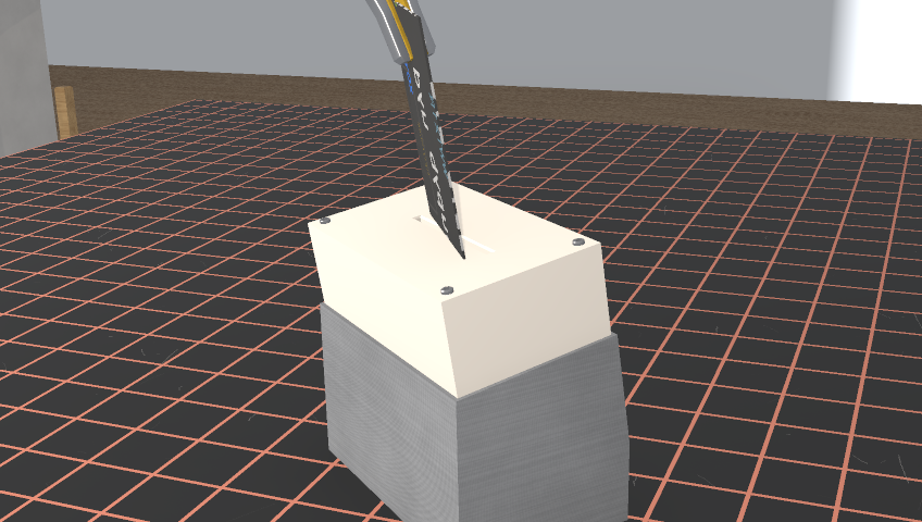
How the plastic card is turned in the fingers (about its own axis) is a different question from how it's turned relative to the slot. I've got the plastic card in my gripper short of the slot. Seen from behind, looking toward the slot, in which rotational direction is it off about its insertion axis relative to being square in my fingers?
Clockwise
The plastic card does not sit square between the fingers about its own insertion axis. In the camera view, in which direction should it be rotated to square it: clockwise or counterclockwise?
Counterclockwise
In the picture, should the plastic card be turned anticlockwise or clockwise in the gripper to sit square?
anticlockwise
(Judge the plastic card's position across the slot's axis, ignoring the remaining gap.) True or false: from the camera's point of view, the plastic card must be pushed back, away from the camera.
True
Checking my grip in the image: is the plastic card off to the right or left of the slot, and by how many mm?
Left, 1.8 mm
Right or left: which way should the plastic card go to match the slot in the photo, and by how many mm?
Right, 1.8 mm
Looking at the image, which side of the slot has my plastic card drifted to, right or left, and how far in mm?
Left, 1.8 mm
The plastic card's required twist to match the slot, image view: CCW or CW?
CCW
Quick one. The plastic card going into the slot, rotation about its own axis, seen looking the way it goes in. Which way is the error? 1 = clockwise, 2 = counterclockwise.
1
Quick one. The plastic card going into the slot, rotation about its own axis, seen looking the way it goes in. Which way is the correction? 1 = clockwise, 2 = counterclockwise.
2
